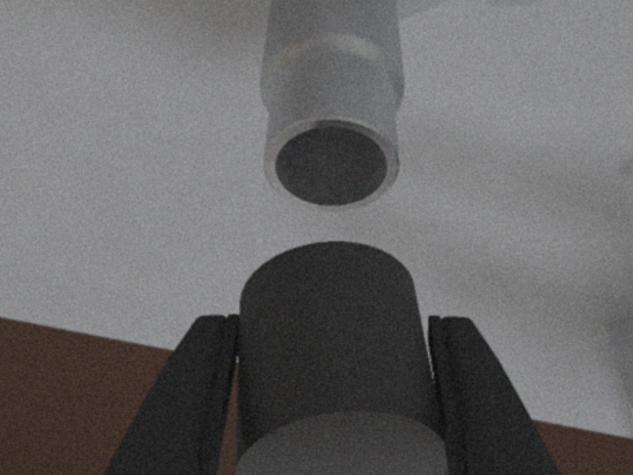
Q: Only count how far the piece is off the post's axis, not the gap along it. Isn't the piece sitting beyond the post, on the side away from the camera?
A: Yes
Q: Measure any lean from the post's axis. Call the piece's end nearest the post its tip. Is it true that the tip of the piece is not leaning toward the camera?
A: Yes
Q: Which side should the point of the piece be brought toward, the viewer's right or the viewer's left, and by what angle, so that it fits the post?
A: The viewer's right, 5°
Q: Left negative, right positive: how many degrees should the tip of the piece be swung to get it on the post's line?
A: 5°
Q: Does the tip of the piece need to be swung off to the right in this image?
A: Yes.
